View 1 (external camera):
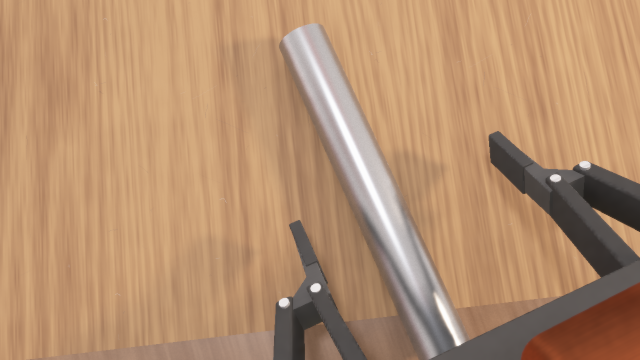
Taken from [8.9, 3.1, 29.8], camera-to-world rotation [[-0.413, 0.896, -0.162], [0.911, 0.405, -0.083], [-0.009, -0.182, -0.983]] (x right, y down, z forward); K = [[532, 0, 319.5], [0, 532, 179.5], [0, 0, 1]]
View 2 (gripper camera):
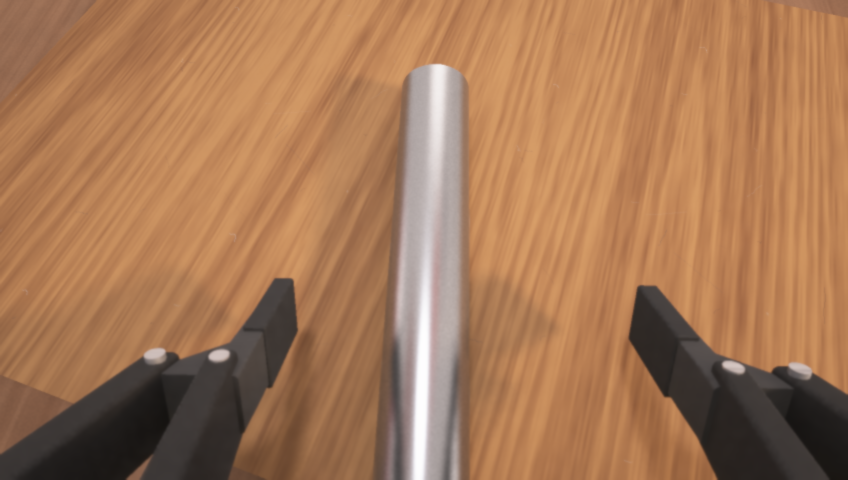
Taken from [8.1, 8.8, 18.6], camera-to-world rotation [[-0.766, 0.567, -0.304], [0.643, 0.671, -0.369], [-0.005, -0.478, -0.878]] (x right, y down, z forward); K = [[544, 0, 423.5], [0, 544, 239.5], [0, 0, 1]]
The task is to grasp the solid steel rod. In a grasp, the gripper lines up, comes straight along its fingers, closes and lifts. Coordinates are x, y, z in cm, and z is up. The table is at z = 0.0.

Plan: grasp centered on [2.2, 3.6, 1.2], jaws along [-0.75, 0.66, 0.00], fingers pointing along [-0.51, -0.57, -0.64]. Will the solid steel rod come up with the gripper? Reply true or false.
true
